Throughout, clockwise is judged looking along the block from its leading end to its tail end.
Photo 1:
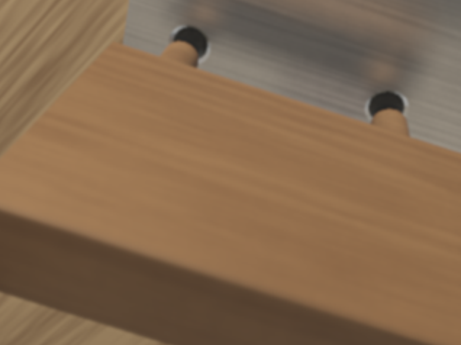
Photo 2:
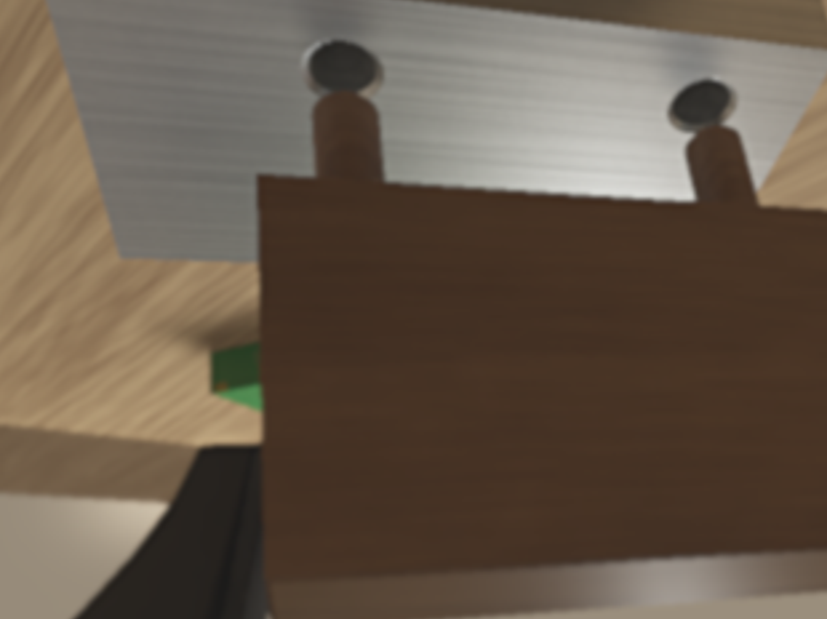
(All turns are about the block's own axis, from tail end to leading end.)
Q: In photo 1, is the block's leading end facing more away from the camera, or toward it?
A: Away
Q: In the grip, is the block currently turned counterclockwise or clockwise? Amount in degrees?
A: Counterclockwise, 15°
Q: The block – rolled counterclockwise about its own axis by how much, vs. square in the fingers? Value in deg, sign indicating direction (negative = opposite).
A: 15
